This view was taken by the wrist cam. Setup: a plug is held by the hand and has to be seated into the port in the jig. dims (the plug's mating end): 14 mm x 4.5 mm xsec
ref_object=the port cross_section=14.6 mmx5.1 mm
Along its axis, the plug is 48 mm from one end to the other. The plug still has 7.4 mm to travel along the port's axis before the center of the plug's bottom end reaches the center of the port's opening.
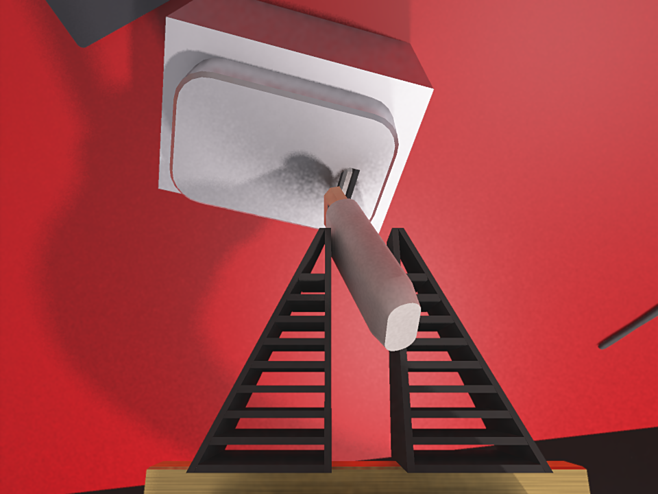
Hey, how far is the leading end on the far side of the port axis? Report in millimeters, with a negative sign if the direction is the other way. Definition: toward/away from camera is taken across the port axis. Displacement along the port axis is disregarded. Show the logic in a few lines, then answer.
Leading end at [331, 208], port at [344, 189]
Gap along the axis ≈ 7.4 mm
Pushed straight in, it lands at [331, 195]
Its miss has a component of 6.0 px away from the camera
Scale that way ≈ 2.96 px/mm
Offset = 6.0 / 2.96 = 2.0 mm
Answer: 2.0
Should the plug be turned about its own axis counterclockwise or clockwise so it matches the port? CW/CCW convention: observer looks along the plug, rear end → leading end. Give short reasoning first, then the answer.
Across its leading end, its midline runs from [323, 209] to [338, 207]
Matched to the port, that would run from [323, 207] to [338, 208]
So it's rolled about 14° counterclockwise
Answer: Clockwise
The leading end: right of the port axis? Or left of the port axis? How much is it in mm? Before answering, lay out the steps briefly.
Leading end at [331, 208], port at [344, 189]
Gap along the axis ≈ 7.4 mm
Pushed straight in, it lands at [331, 195]
Its miss has a component of 13.3 px left
Scale that way ≈ 3.36 px/mm
Offset = 13.3 / 3.36 = 4.0 mm
Answer: Left, 4.0 mm
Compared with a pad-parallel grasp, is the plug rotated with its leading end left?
Yes
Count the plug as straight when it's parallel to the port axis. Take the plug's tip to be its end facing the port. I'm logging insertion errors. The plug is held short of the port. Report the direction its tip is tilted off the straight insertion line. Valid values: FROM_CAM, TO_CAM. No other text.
TO_CAM
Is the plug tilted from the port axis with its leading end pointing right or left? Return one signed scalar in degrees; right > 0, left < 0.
-19
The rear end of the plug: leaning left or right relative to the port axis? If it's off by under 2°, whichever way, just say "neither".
Right
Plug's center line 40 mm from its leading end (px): [387, 303]
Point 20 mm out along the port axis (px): [345, 226]
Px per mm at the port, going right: 3.4
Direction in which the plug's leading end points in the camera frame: [-0.31, -0.59, 0.75]
